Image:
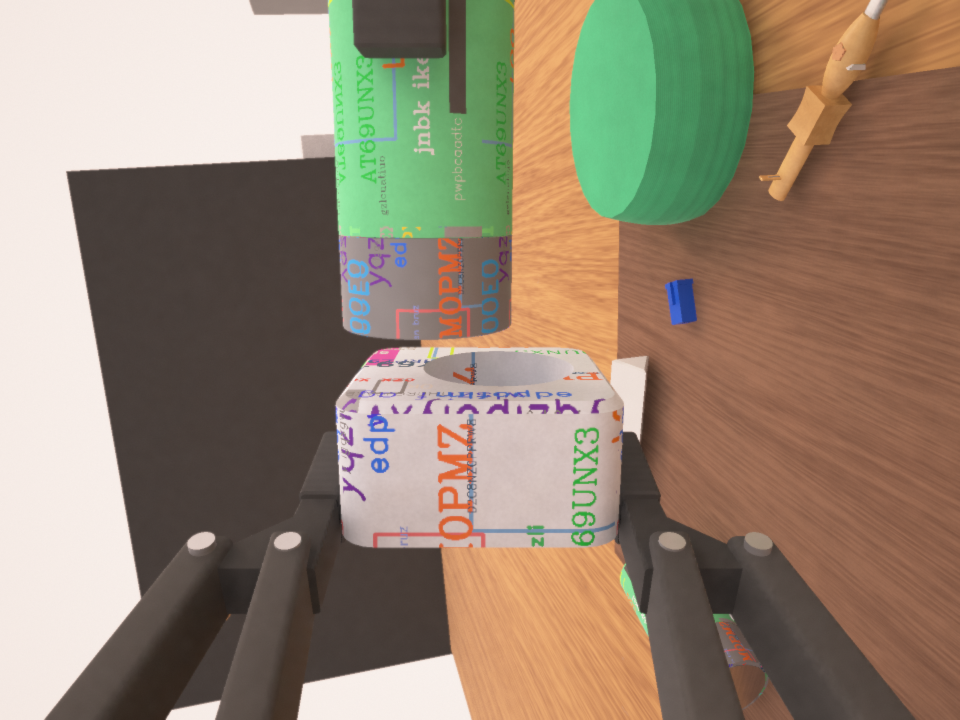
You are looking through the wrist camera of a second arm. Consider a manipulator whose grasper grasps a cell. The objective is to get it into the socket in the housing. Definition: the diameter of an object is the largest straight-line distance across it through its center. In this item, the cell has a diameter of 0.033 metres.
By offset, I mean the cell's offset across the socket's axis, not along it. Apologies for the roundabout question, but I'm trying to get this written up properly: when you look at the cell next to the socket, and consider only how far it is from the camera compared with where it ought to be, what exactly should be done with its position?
Move it farther from the camera

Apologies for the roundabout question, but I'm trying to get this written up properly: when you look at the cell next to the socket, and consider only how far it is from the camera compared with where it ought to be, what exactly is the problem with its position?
It's too close to the camera

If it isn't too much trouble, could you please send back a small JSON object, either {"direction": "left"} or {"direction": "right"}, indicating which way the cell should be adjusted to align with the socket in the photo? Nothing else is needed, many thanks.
{"direction": "right"}

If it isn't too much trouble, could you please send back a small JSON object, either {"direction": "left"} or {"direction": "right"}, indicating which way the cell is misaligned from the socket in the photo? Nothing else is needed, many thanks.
{"direction": "left"}

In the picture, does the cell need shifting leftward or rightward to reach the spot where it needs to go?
It needs shifting rightward.
